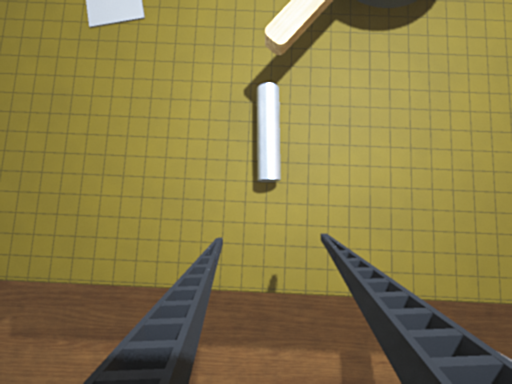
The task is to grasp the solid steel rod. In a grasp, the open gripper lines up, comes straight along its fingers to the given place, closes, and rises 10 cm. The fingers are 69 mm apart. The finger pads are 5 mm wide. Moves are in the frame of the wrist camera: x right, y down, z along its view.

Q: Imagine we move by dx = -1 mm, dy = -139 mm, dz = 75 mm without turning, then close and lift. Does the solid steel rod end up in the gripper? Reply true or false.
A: false
